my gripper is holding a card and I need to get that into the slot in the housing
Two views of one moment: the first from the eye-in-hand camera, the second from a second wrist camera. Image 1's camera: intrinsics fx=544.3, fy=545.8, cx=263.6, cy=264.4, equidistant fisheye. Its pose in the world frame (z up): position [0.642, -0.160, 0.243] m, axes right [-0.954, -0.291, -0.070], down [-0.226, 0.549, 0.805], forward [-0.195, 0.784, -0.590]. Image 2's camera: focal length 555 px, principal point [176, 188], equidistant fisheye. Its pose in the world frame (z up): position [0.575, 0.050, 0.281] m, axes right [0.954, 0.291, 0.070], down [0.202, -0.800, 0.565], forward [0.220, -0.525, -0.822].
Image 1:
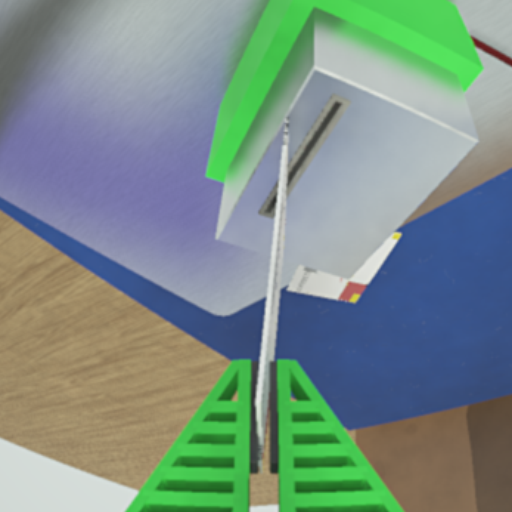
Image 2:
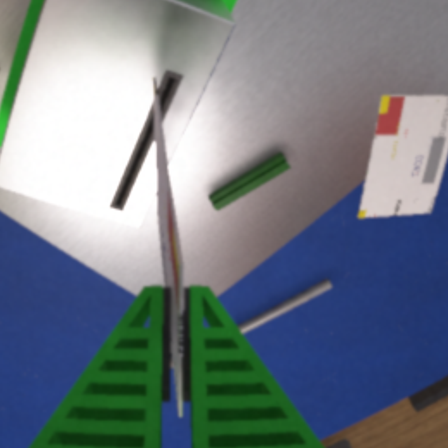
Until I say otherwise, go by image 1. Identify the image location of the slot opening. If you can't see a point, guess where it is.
[299, 163]
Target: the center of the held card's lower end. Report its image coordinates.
[285, 183]
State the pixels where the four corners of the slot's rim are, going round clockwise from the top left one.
[335, 103], [341, 105], [270, 214], [265, 212]
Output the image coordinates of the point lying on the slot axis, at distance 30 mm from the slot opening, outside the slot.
[297, 234]
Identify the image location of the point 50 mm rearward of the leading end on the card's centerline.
[272, 315]
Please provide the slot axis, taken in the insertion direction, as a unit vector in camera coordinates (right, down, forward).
[0.07, -0.80, 0.59]
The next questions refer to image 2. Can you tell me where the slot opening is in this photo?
[143, 146]
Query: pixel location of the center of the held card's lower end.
[156, 150]
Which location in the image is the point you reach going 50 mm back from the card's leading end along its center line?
[167, 247]
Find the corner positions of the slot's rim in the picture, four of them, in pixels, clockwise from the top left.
[169, 78], [175, 80], [120, 206], [115, 205]
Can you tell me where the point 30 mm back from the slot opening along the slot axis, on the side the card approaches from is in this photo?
[145, 195]
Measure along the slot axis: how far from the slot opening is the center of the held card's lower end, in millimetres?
7 mm
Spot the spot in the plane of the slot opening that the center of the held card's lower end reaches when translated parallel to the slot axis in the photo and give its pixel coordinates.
[155, 140]
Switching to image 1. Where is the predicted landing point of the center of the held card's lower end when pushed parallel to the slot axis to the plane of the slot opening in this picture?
[286, 168]
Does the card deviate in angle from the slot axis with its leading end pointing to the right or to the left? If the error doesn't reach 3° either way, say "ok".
ok
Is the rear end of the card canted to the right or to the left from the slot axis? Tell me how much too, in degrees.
Left, 1°
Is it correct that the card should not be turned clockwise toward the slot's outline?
No
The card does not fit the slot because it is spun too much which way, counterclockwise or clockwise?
counterclockwise
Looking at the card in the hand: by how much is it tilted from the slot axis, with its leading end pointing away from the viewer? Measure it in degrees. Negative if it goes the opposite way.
0
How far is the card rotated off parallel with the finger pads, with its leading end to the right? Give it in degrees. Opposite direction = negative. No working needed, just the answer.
5
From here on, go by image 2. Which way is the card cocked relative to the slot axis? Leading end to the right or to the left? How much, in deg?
Left, 1°
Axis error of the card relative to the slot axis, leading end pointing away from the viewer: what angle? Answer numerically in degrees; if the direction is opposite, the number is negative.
-1
